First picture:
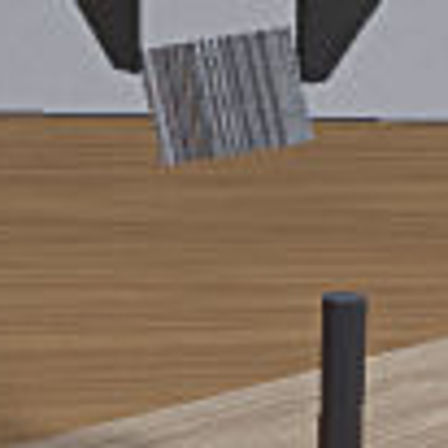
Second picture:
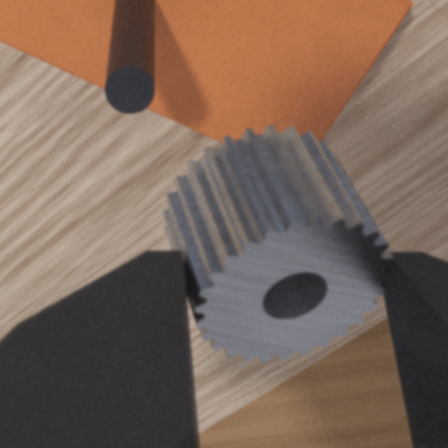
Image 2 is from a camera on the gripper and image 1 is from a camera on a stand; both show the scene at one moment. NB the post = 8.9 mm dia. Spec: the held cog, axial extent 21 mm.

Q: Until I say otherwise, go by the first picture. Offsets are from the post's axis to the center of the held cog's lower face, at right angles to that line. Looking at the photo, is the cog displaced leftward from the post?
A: Yes
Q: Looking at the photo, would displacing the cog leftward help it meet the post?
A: No
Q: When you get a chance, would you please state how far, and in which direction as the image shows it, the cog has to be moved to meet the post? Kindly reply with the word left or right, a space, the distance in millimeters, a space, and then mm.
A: right 21 mm
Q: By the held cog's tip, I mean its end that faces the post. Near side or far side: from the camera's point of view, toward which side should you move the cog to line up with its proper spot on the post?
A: Near side
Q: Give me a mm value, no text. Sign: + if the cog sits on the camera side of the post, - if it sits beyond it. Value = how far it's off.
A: -5
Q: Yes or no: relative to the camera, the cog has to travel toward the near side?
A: Yes
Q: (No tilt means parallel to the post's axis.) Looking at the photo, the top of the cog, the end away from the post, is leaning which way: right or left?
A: left
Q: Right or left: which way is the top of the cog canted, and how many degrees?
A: Left, 13 degrees
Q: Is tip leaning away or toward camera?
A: toward
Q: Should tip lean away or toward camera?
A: away
